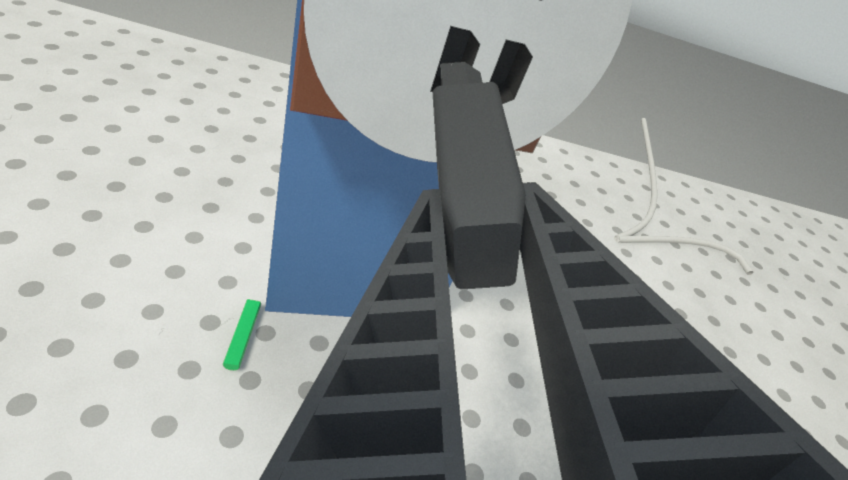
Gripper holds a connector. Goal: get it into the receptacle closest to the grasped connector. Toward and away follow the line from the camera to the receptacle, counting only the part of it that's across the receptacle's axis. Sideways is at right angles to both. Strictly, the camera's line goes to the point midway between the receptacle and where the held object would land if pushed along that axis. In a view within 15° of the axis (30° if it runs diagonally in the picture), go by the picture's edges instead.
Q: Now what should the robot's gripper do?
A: Tilt the connector's rear end 6° right, pivoting on its tip. Turn it 20° clockwise, as seen from its rear end. Move the connector 1.9 mm right and 1.5 mm away from the camera. Then guide it straight in.
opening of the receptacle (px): (456,63)
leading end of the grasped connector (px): (461,97)
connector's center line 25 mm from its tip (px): (470,160)
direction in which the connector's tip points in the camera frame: [-0.03, -0.73, 0.68]
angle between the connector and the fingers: 0°
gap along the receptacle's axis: 20.0 mm
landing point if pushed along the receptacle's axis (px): (447,61)
